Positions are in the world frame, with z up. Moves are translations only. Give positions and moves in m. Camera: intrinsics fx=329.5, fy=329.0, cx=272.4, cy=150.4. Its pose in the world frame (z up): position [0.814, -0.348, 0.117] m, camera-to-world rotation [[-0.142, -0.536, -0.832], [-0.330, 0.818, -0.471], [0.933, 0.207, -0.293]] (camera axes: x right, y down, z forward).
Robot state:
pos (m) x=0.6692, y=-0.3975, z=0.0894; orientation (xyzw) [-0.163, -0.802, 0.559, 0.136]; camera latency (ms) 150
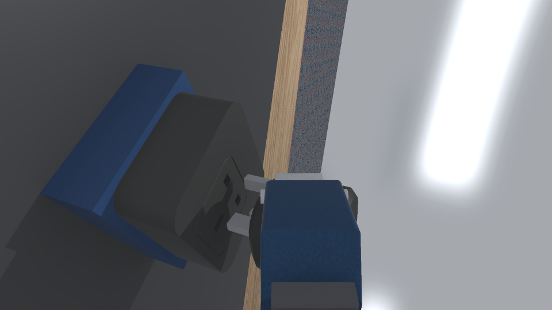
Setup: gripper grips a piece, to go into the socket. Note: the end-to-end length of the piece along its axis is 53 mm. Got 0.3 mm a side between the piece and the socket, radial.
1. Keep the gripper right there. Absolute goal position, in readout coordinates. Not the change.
x=0.6692, y=-0.3975, z=0.0894
